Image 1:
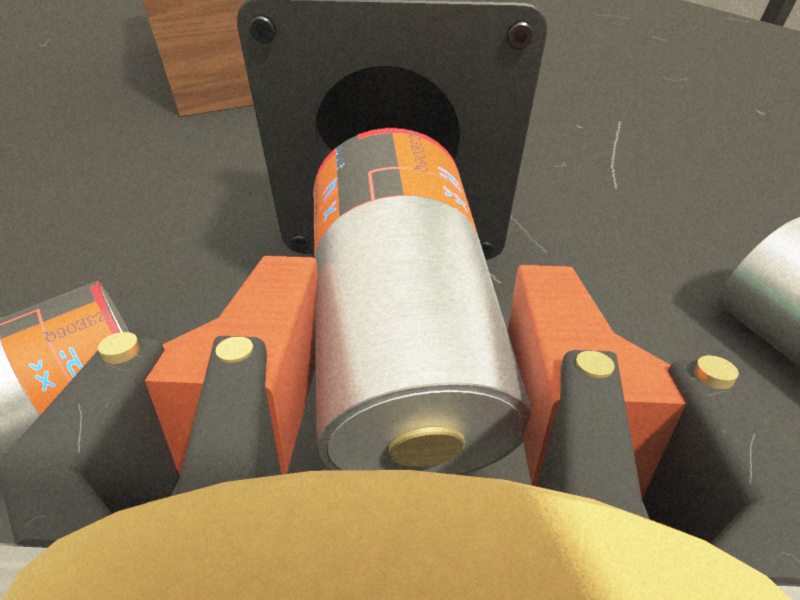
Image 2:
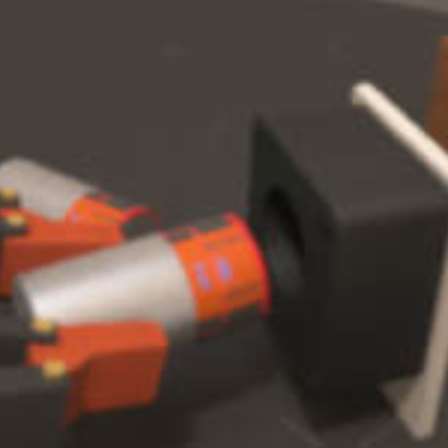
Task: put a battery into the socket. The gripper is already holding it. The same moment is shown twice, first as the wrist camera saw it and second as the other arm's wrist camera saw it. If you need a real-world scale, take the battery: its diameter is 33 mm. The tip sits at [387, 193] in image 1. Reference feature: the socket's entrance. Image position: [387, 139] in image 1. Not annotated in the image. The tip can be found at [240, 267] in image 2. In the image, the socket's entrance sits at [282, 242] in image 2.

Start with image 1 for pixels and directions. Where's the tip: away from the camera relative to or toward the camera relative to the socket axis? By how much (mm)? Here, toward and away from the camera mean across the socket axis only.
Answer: away, 5.7 mm

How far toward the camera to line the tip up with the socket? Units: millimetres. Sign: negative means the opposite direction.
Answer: 5.7

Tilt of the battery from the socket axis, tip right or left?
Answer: left

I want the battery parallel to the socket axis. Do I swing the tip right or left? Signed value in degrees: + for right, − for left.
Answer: 9

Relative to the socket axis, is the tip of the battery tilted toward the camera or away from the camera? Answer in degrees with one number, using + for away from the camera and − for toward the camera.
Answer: -1

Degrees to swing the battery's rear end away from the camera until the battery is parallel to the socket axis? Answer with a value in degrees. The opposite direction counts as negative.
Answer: -1
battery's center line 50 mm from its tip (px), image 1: [416, 381]
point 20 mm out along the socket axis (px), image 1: [381, 189]
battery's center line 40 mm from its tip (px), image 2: [109, 311]
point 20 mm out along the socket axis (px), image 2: [218, 253]
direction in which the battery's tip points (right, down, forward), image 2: [0.83, -0.24, 0.50]
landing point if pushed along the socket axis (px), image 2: [282, 260]
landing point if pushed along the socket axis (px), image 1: [390, 161]

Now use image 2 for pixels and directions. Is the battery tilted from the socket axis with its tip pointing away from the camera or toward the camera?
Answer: away

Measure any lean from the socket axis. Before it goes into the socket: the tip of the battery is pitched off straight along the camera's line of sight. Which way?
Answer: Away from the lens
